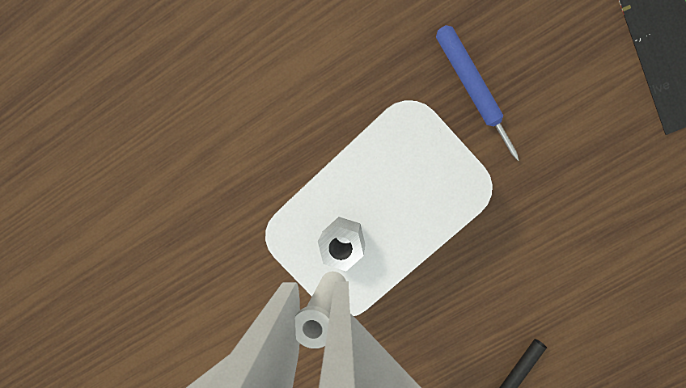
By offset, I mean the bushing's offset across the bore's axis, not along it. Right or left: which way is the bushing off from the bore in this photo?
It's off to the right.

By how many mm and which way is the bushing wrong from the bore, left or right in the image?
1.1 mm right

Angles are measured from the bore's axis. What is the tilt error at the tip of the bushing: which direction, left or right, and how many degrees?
Right, 4°

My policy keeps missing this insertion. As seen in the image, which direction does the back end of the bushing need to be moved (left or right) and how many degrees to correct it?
Right, 4 degrees

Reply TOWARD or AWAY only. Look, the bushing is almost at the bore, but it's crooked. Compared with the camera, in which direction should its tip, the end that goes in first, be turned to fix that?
AWAY

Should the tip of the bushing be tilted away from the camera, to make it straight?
Yes

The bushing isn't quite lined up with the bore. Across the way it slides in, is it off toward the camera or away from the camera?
away

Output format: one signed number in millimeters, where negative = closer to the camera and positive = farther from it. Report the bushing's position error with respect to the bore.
3.3
